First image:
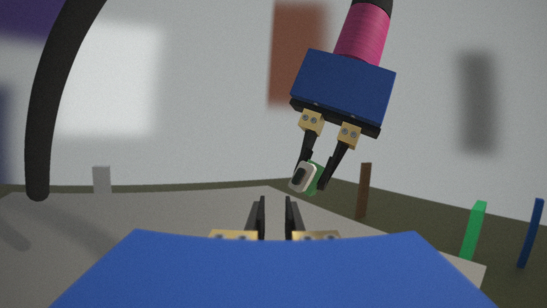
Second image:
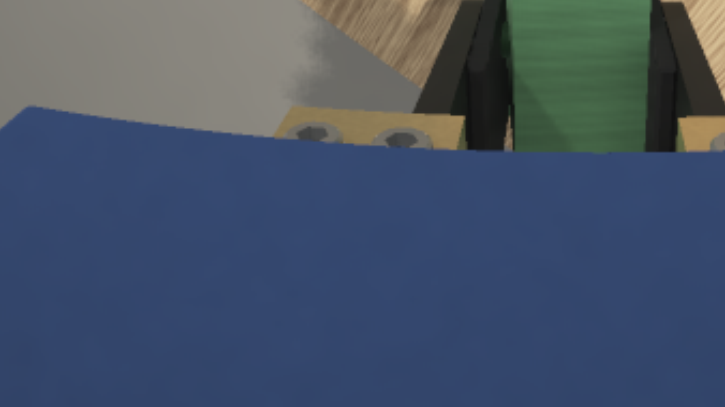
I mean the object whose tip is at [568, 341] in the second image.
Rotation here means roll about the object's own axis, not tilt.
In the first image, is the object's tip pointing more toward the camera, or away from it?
toward
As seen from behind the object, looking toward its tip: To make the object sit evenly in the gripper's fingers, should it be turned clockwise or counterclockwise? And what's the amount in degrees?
clockwise, 6.3°
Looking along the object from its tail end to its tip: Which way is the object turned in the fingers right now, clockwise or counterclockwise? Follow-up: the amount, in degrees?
counterclockwise, 6.3°
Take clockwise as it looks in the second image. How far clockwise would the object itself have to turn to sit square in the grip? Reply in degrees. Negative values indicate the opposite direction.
+6.3
